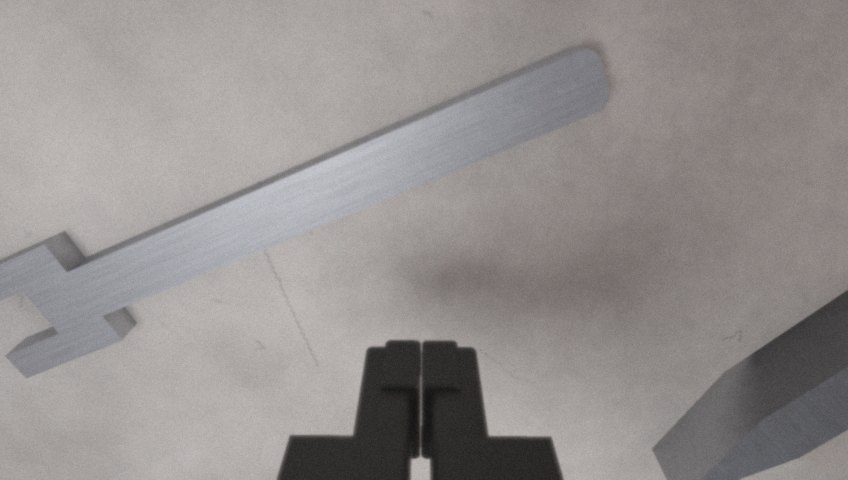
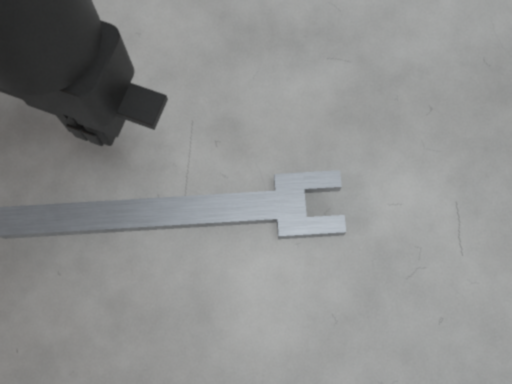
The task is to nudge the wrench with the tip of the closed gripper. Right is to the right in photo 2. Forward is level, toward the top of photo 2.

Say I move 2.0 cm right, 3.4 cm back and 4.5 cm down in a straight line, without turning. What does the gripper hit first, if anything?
The wrench
